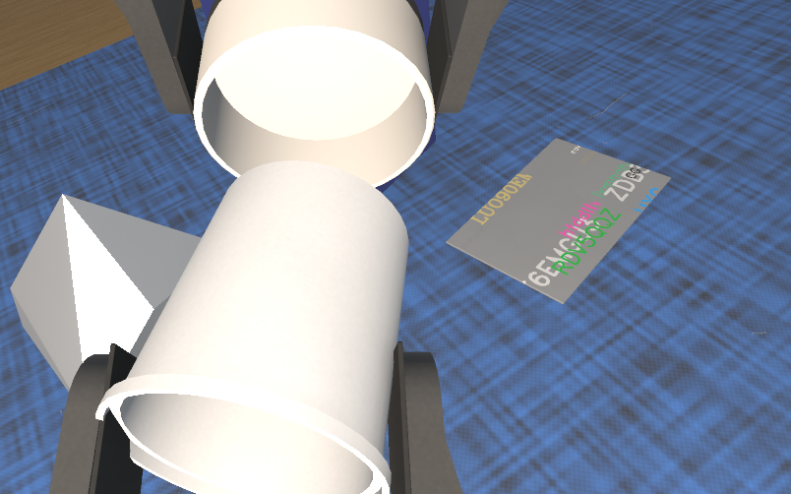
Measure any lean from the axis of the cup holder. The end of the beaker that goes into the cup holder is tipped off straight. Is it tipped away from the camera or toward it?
away
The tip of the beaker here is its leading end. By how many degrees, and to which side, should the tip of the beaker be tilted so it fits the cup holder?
13° to the left
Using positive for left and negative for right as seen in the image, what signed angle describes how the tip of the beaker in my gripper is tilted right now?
-13°
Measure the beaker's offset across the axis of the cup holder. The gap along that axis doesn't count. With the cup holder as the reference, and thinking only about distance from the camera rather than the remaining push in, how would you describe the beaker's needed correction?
Closer to the camera
